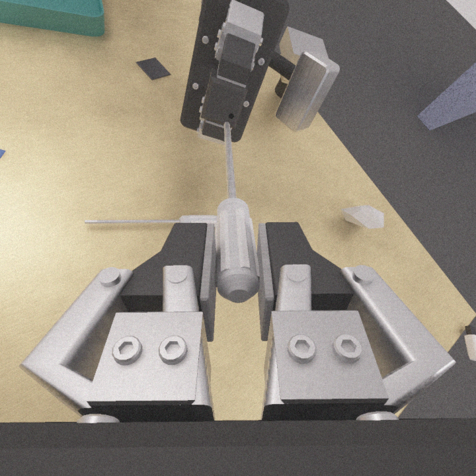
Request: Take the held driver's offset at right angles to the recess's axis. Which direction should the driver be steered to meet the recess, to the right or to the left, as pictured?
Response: It should be steered to the right.
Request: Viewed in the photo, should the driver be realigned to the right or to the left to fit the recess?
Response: Right
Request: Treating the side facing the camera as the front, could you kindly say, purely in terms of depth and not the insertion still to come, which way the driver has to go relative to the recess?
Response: Toward the back
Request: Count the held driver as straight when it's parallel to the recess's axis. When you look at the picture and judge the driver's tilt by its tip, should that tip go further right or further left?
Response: The tip should go further right.
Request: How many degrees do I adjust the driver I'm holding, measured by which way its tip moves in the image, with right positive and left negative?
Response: 1.5°
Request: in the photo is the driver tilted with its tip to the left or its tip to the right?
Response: left
